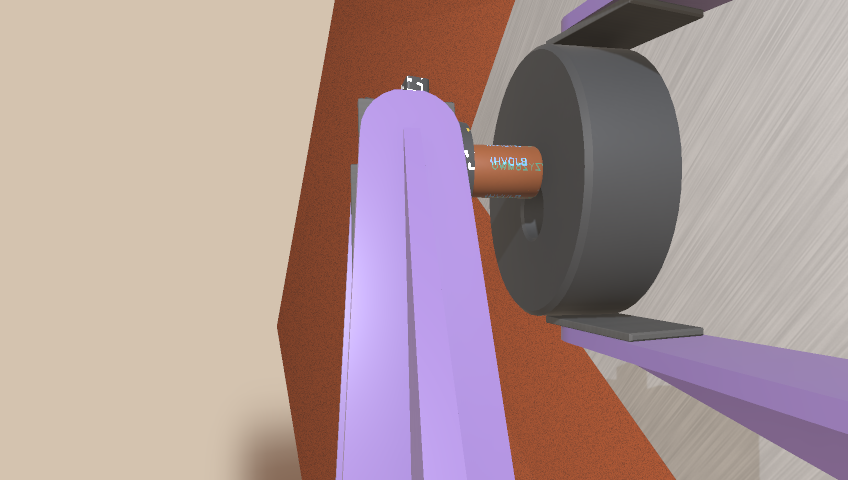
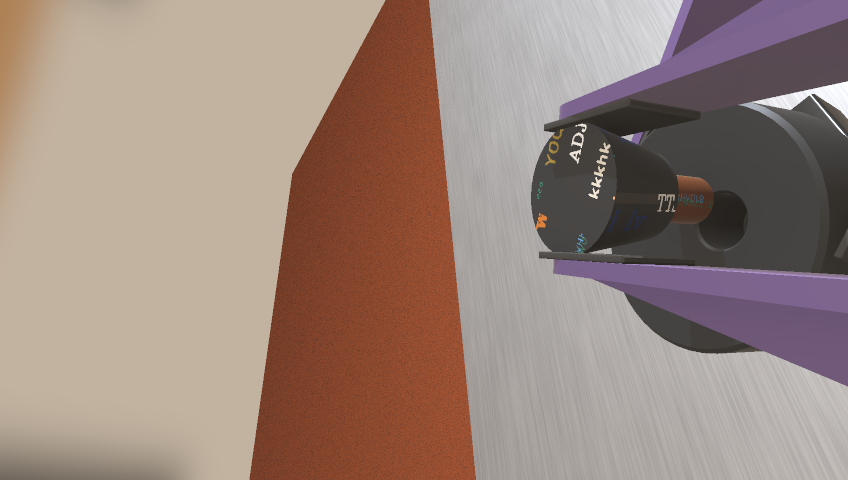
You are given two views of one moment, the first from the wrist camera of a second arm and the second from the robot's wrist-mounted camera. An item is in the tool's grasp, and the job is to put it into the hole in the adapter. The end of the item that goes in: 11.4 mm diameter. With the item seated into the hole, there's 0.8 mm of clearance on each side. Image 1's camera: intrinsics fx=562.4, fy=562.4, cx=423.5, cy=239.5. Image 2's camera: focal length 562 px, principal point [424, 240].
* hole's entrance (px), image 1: [531, 210]
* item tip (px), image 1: [533, 172]
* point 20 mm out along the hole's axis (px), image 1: [444, 209]
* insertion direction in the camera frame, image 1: [0.98, 0.00, 0.18]
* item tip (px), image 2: [694, 200]
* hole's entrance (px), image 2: [720, 221]
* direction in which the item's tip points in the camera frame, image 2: [0.92, 0.04, 0.39]
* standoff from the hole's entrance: 0.6 mm
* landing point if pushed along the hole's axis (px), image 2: [696, 201]
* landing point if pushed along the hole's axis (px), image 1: [535, 172]

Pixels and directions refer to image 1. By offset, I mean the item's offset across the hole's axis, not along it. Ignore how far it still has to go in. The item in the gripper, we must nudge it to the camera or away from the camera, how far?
Away from the camera, 1.9 mm.

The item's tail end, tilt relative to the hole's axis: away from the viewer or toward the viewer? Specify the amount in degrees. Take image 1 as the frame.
0.0°

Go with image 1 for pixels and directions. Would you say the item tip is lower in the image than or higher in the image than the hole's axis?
higher

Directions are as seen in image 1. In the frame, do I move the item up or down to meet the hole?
down
